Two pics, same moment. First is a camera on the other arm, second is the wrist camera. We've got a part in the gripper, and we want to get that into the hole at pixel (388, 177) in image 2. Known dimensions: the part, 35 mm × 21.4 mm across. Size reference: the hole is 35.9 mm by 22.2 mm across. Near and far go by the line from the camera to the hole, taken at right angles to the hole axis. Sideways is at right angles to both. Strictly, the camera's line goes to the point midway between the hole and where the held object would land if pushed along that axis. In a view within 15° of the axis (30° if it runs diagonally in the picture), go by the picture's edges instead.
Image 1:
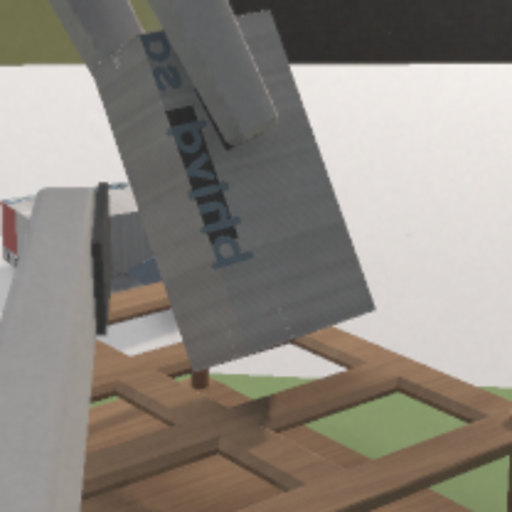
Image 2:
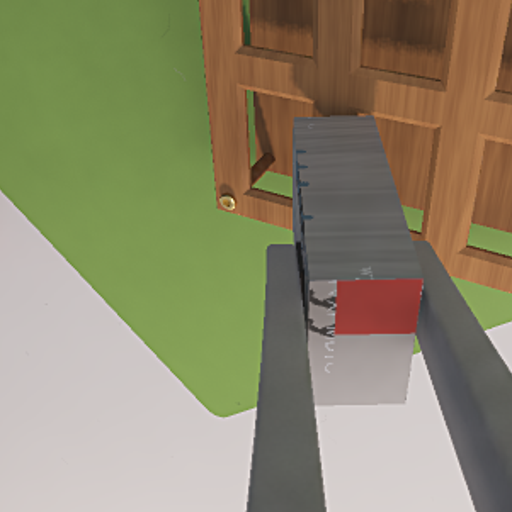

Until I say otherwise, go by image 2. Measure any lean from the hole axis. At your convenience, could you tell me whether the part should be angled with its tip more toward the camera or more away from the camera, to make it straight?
Toward
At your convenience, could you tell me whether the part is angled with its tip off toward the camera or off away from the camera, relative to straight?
Away
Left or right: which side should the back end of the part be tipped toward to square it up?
Left
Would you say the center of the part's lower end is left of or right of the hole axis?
left
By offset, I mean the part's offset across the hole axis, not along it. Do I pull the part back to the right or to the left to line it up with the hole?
right
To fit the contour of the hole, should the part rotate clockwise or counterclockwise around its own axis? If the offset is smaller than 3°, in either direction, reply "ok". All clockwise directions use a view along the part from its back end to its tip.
ok
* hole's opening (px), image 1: [261, 366]
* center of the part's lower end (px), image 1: [285, 341]
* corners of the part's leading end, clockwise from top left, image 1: [193, 373], [317, 329], [376, 310], [249, 355]
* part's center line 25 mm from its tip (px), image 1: [246, 229]
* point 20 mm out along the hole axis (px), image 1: [262, 280]
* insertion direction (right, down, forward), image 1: [0.01, 0.97, 0.26]
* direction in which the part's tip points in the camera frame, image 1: [0.32, 0.94, -0.12]
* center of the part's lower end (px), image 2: [330, 173]
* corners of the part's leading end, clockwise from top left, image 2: [293, 117], [373, 115], [365, 223], [292, 225]
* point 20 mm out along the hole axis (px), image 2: [362, 214]
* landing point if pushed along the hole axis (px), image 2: [346, 154]
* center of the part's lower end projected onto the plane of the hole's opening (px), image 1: [284, 389]
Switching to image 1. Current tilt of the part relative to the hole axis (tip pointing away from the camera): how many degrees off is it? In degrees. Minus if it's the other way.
-21
